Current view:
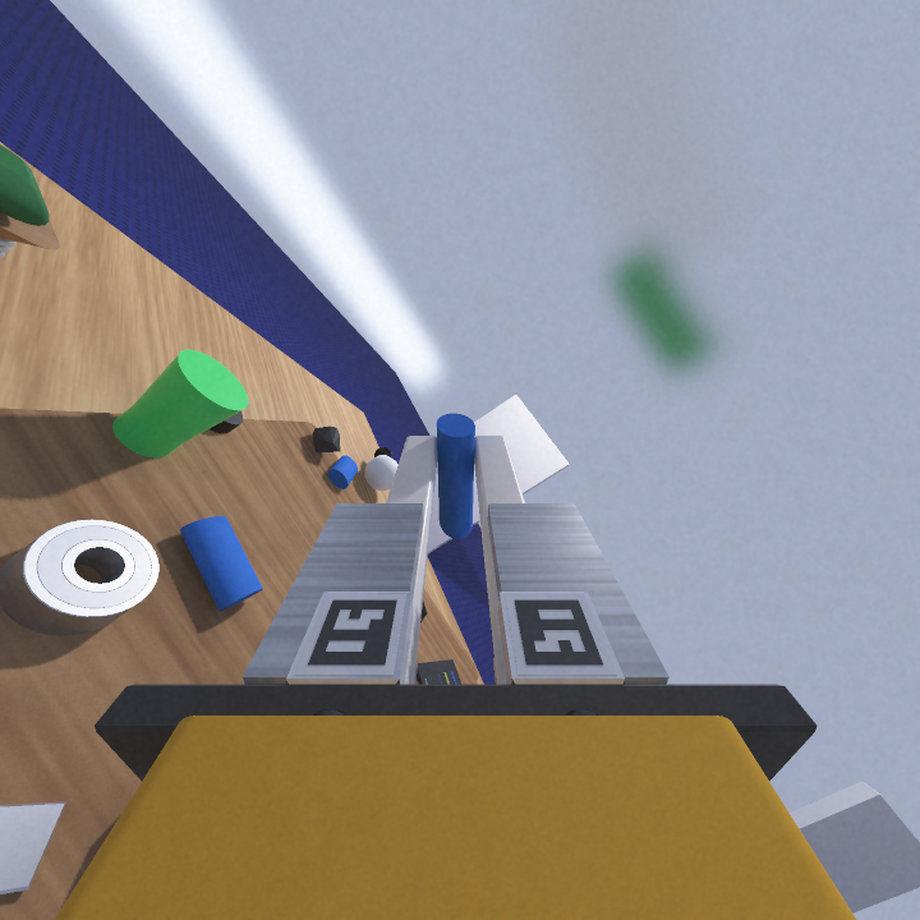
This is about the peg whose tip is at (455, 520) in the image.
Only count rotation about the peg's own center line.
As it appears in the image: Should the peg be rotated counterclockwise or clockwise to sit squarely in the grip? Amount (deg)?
6.8 degrees clockwise
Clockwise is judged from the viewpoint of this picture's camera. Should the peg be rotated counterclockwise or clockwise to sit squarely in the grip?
Clockwise
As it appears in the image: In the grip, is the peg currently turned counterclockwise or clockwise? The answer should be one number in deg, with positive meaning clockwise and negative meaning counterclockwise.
-6.8
